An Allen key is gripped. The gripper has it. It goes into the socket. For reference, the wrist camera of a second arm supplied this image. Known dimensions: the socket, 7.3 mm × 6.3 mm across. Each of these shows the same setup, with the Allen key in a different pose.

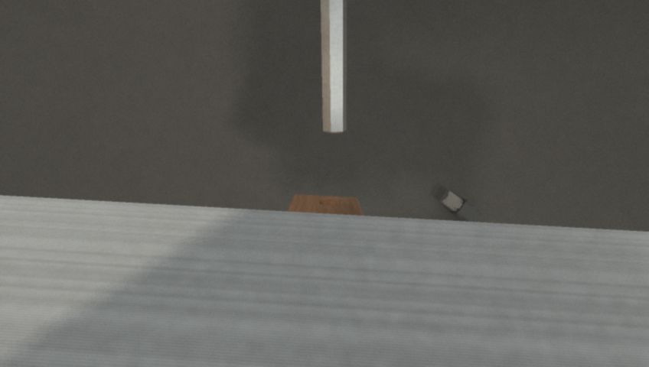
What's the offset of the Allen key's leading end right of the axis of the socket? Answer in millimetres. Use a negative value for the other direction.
0.1
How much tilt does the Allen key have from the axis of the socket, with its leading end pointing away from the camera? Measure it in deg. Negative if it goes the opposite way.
4
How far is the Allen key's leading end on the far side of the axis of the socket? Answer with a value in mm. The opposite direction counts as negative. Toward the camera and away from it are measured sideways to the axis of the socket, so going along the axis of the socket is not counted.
-2.0
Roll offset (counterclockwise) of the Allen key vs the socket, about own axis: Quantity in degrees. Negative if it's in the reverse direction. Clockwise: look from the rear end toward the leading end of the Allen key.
-19
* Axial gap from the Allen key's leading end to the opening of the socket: 21.0 mm

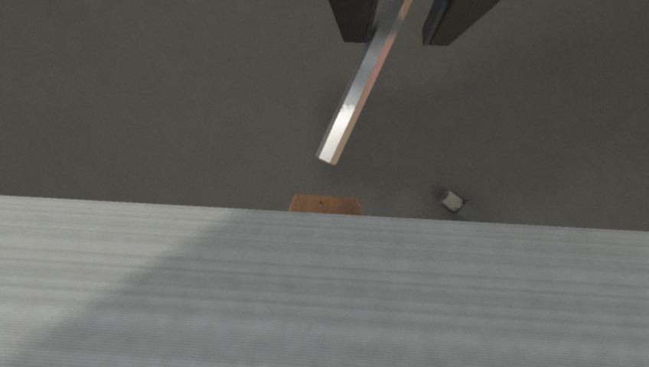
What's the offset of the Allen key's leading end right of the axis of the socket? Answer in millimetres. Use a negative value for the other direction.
-2.2
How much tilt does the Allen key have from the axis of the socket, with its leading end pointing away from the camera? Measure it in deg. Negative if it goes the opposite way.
-3
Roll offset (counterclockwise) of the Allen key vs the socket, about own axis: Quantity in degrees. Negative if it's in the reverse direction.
21
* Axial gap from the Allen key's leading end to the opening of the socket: 12.4 mm

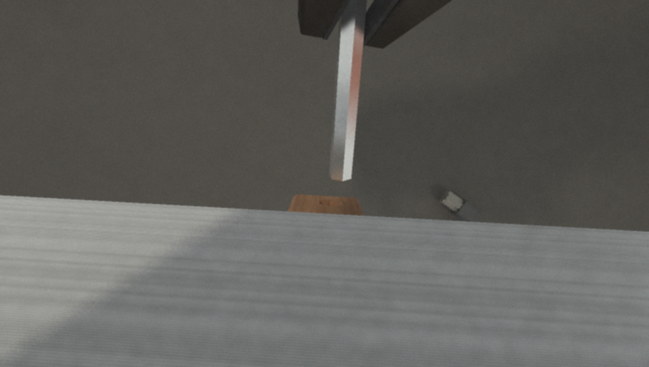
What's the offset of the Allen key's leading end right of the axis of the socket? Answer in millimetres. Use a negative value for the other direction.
2.4
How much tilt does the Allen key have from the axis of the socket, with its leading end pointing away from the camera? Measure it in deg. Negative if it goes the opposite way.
10
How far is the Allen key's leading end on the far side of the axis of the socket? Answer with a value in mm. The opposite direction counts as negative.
-0.8
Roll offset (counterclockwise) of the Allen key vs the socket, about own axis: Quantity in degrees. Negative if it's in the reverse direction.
10
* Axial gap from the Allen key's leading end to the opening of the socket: 7.8 mm

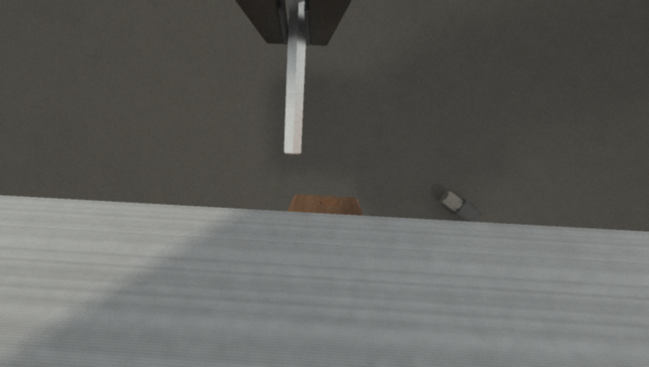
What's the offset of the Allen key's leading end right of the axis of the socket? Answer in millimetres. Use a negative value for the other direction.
-12.8
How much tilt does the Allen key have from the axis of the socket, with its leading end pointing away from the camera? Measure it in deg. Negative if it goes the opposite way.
-1
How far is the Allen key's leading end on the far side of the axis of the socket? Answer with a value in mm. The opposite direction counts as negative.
18.6
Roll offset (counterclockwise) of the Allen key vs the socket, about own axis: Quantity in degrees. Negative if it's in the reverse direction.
8
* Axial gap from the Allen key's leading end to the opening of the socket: 11.8 mm

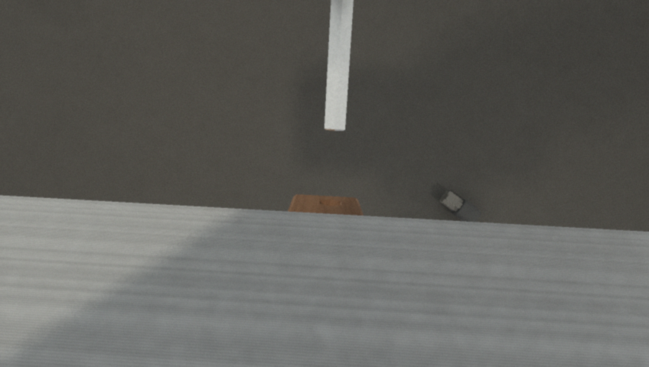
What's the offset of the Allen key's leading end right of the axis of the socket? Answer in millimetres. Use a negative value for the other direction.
0.0
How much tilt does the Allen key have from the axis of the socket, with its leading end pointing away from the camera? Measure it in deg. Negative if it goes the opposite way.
0
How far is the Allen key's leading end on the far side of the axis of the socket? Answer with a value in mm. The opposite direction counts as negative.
0.0
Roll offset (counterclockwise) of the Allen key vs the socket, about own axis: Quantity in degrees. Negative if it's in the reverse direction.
0
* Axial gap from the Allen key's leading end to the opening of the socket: 21.4 mm

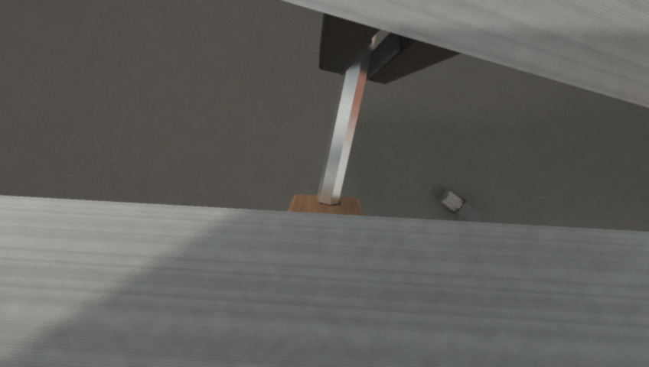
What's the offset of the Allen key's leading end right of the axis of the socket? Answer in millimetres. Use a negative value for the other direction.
-1.0
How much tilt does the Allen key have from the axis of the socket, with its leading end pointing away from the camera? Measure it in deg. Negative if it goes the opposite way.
2
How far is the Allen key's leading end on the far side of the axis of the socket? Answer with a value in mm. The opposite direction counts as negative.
-1.5
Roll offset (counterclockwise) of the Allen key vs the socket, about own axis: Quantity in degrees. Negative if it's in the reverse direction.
16
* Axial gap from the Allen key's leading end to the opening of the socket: 0.6 mm
